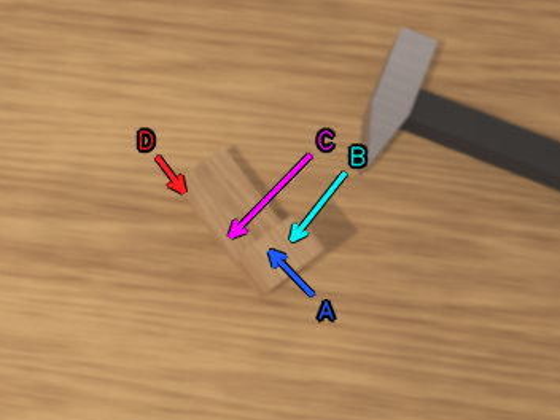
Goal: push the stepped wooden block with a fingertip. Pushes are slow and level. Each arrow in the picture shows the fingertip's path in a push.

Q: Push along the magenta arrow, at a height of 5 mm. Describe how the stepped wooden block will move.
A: It slides, and turns counterclockwise by about 40° (seen from above).
